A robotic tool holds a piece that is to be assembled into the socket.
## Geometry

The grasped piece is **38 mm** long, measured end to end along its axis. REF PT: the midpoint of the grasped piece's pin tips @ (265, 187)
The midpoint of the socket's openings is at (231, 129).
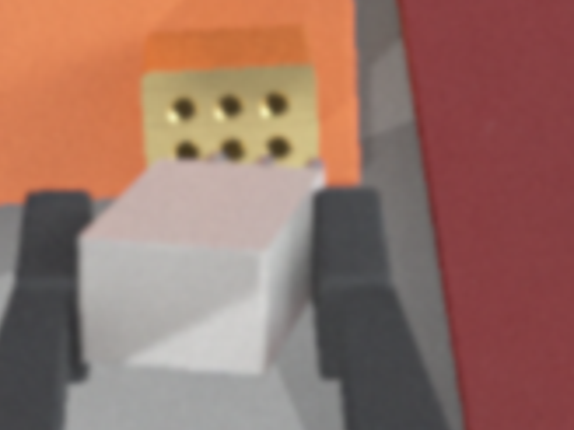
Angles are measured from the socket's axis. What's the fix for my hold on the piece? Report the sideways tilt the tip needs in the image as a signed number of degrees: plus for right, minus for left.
-14°

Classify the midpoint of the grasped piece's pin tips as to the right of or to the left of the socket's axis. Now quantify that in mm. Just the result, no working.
3 mm right

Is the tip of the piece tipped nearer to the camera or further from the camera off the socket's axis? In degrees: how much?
4 deg further

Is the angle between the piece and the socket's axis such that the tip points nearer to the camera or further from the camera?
further

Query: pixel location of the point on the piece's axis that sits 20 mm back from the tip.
(220, 245)

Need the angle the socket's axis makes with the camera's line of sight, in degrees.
18

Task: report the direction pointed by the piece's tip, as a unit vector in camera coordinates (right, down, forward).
[0.22, -0.26, 0.94]

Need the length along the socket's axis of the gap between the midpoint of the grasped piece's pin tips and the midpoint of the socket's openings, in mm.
20

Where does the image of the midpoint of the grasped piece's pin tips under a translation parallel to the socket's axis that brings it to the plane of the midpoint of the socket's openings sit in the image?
(259, 127)

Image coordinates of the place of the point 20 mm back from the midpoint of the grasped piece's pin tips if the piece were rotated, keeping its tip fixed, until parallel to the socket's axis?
(271, 258)
